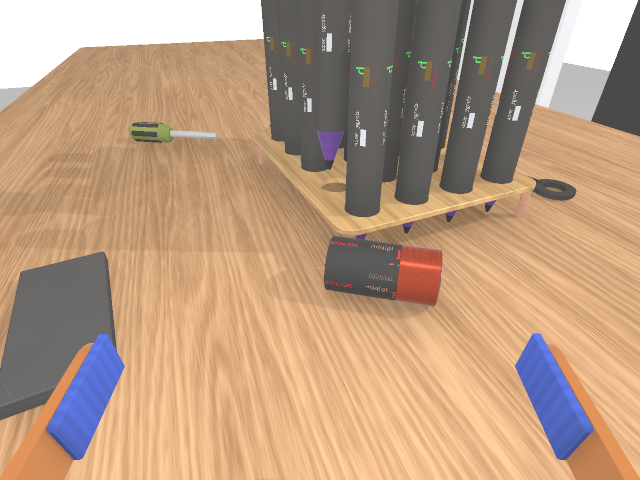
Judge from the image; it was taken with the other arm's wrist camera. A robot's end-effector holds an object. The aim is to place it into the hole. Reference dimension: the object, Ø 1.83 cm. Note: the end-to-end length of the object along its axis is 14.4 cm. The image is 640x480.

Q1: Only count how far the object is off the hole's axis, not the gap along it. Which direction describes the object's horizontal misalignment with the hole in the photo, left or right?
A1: Left

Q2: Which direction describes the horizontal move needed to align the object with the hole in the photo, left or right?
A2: Right

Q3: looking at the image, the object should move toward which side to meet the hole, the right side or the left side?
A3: the right side

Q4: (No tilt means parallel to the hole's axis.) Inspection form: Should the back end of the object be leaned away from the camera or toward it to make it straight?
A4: The back end should be leaned 5° toward the camera.
